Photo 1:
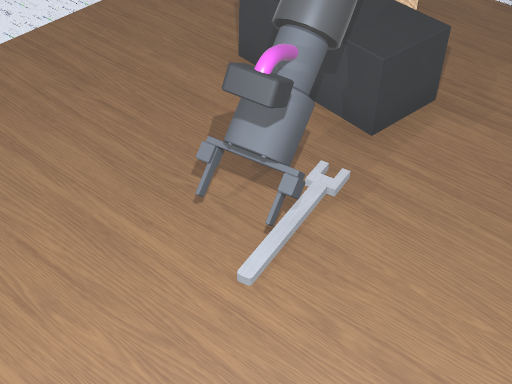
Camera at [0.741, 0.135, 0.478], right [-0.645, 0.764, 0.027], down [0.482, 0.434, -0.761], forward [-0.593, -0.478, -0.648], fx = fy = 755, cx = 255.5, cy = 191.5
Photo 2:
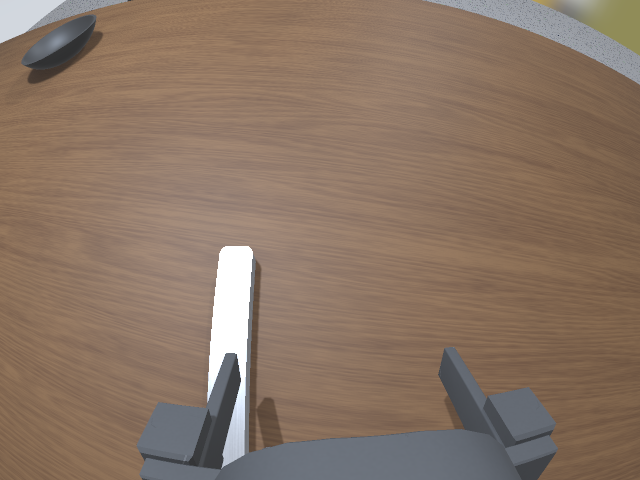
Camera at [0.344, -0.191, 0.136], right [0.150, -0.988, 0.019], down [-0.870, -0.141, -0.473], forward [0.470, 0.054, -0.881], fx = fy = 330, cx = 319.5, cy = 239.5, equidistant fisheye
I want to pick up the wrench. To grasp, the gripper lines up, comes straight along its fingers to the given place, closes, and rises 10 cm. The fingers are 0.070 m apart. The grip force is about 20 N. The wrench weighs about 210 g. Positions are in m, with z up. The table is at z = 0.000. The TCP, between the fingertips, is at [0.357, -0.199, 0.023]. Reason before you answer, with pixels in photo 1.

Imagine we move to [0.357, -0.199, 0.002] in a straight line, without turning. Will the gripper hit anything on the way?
Path of the gripper's tip: [233, 210] to [233, 226]
Height above the table: 0.023 m to 0.002 m
After 0.010 m, a finger hits the wrench at [271, 234].
Answer: Yes.
